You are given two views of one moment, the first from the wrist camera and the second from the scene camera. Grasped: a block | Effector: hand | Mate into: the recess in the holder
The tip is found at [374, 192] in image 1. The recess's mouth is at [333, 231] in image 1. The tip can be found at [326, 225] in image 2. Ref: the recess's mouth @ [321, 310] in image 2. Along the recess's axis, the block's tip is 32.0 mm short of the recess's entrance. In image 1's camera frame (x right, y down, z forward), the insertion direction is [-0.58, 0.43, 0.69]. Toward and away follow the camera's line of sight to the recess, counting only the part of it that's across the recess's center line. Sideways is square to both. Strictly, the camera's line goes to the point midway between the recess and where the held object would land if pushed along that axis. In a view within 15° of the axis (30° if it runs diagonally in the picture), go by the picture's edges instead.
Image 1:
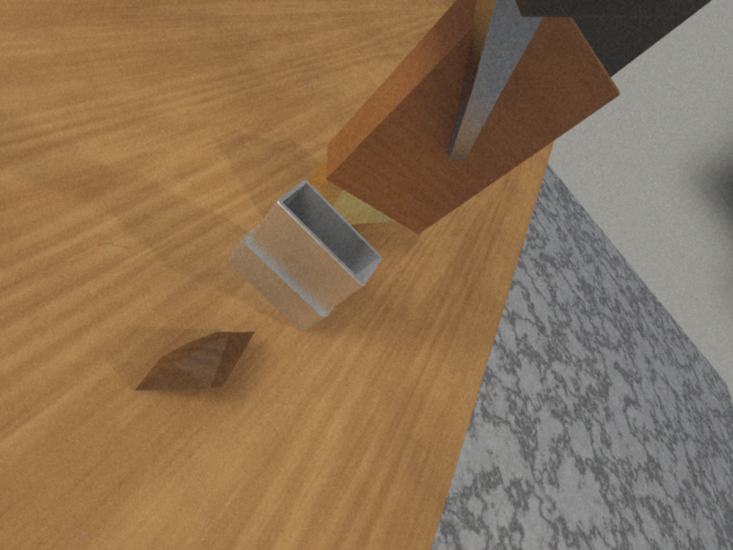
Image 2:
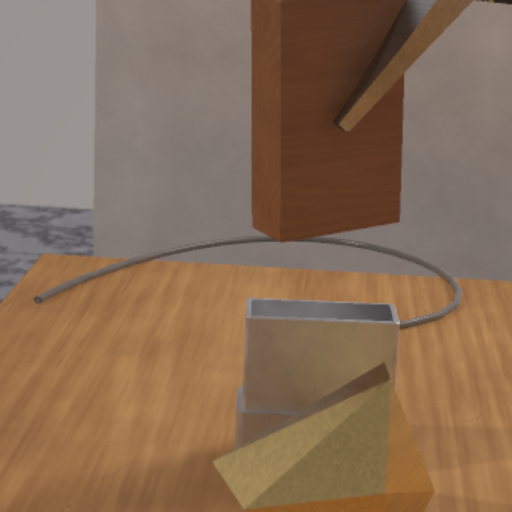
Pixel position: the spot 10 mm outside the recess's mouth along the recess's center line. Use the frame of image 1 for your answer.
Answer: [345, 220]
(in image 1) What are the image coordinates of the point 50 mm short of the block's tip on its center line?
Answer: [472, 107]
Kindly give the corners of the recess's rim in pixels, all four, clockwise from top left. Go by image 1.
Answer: [282, 202], [306, 183], [379, 257], [362, 281]
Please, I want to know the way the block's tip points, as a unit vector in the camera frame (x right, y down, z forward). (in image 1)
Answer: [-0.64, 0.45, 0.62]
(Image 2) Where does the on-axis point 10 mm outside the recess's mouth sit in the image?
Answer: [323, 283]
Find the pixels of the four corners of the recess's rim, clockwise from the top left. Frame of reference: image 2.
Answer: [251, 299], [389, 304], [393, 321], [251, 315]
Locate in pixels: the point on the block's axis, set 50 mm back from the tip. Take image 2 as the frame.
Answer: [328, 89]
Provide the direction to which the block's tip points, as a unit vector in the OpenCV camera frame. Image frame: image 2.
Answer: [-0.02, 0.94, 0.35]
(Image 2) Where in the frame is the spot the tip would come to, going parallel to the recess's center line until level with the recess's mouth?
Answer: [321, 310]
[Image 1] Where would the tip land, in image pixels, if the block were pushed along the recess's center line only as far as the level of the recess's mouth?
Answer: [333, 231]
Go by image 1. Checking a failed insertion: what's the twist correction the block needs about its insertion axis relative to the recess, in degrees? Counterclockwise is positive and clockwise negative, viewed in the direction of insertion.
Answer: -29.8°
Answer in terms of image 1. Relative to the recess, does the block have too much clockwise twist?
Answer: No.
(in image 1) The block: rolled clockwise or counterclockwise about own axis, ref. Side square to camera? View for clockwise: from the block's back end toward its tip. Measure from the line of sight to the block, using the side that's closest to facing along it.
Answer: Counterclockwise
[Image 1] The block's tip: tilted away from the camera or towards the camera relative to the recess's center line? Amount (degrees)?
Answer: Towards, 4.4 degrees
